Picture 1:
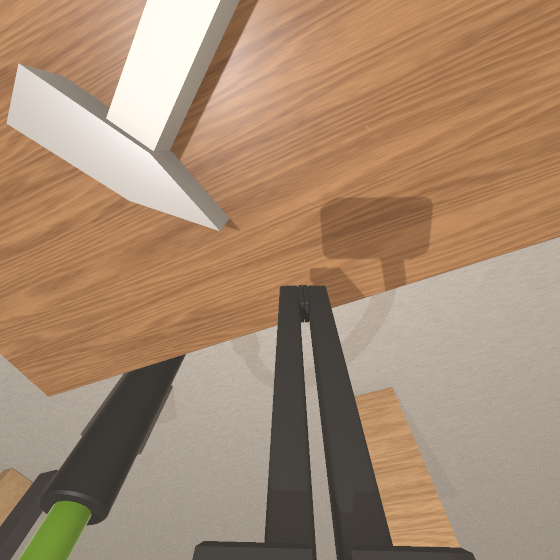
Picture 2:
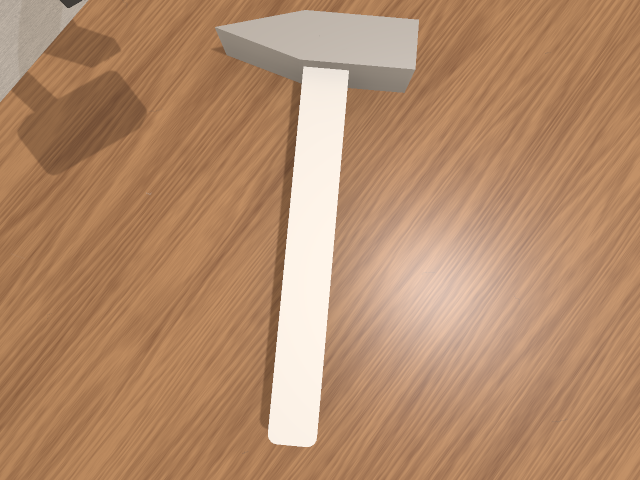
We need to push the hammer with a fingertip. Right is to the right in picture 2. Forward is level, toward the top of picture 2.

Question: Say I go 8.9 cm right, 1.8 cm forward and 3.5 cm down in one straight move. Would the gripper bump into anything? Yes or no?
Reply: No
